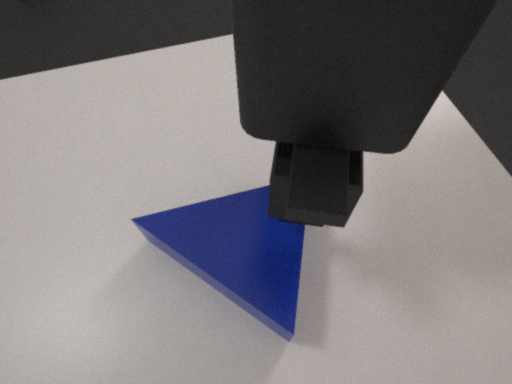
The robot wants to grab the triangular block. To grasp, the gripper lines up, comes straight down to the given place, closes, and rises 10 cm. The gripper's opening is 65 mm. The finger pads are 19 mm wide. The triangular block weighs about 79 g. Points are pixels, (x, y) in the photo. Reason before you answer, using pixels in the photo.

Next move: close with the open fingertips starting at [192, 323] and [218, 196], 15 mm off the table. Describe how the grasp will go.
Way in: clear.
The fingers overlap it by 13 mm from their tips.
Width at the pads: 41 mm
Once gripped, the pads press on it about 25° from head-on.
Weight: about 79 g
Center of mass: [244, 246], 18 mm horizontally from the middle of where it's gripped
The pads can hold that.
Answer: It's held firmly, and lifts cleanly.
